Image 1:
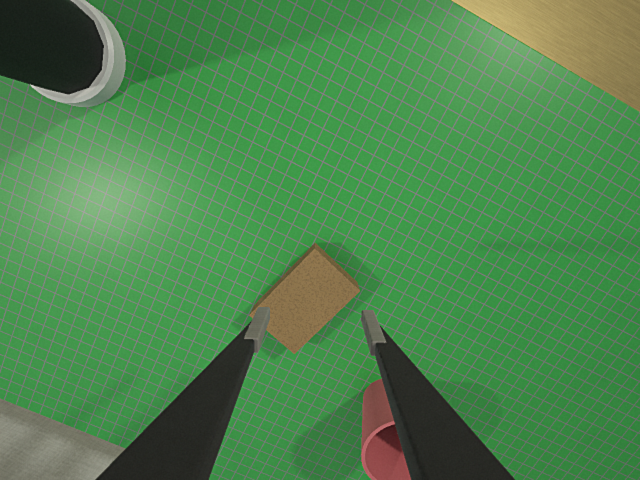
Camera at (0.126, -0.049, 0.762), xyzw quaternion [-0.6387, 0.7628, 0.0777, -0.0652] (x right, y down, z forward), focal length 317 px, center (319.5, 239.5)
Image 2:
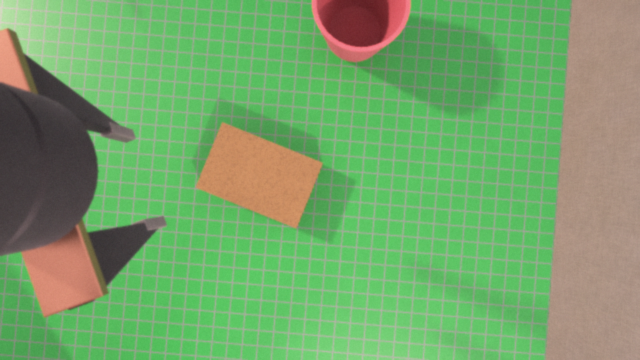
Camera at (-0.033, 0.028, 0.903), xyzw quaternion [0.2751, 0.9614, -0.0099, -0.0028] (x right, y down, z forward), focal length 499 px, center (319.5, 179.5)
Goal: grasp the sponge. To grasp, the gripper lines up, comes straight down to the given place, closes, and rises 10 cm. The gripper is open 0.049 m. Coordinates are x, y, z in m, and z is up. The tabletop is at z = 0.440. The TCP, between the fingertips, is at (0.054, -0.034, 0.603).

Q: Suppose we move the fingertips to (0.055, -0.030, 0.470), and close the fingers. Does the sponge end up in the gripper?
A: No

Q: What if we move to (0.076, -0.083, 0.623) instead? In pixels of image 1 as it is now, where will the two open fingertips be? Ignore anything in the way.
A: (359, 269) and (466, 272)

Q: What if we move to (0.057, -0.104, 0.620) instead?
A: (408, 296) and (511, 299)
